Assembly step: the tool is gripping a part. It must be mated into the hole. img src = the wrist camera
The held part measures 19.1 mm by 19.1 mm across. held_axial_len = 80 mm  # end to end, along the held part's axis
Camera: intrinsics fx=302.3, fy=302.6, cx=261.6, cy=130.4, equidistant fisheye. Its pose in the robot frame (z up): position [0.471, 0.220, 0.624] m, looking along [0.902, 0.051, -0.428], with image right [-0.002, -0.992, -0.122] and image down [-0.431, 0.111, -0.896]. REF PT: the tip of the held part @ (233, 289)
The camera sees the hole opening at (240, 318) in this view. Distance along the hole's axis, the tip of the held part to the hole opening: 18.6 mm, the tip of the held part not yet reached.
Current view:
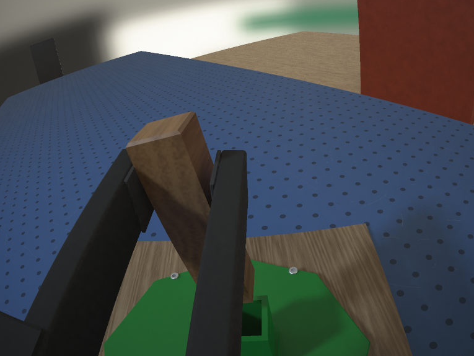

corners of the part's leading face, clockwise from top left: (218, 277), (253, 272), (251, 301), (213, 305)
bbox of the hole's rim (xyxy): [217, 300, 261, 336]
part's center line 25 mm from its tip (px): (214, 251)
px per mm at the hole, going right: 2.1
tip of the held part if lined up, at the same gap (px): (232, 298)
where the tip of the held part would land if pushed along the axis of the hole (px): (240, 309)
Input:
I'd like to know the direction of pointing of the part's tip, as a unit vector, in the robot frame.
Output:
[-0.07, -0.13, -0.99]
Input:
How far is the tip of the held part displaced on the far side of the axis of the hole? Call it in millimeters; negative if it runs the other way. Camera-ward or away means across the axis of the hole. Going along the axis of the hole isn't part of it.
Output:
4.8
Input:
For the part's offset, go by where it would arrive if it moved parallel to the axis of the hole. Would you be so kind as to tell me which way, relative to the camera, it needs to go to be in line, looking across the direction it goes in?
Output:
Toward the camera
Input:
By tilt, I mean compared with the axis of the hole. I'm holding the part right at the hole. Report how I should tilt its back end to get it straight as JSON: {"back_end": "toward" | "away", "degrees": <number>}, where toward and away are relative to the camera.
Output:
{"back_end": "toward", "degrees": 6.0}
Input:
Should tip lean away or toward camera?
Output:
away
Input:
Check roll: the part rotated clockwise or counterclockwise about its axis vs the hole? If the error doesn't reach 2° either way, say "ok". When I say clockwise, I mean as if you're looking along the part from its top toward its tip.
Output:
ok
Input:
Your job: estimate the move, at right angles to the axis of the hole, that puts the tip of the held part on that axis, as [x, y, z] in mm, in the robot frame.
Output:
[-5.1, 0.0, 0.0]
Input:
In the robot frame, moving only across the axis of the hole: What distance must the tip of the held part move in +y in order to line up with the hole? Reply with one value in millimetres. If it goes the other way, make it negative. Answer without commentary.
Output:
0.0
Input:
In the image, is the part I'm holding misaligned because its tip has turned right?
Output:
Yes
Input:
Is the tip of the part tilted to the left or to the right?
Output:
The tip is tilted to the right.
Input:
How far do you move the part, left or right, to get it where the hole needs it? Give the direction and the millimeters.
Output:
1.7 mm left
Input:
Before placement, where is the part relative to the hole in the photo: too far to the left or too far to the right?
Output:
It's too far to the right.
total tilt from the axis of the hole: 8.3°
